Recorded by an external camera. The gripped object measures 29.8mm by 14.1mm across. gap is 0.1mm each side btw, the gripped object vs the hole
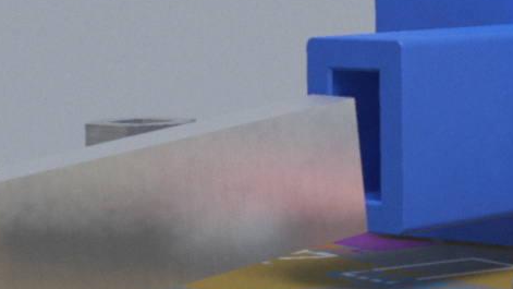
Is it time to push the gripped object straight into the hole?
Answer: Not yet. Swing the gripped object's rear end 6° toward the top of the picture and 11° nearer to the camera, pivoting on its tip. Shift the gripped object 5.7 mm toward the top of the picture and 16.0 mm further from the camera. Then push it straight in.
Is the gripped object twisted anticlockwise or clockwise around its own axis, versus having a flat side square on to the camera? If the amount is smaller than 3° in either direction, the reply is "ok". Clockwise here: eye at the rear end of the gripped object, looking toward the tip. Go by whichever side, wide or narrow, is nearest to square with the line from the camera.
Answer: Clockwise
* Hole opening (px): (354, 135)
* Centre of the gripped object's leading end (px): (342, 162)
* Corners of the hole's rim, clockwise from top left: (329, 70), (377, 71), (378, 201), (331, 197)
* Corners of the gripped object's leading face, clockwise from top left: (316, 96), (354, 100), (367, 228), (330, 222)
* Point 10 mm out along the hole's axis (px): (326, 138)
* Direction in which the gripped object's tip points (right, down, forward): [0.75, -0.22, 0.62]
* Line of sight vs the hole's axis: 40°
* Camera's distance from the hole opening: 52.3 cm
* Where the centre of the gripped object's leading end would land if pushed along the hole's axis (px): (410, 153)
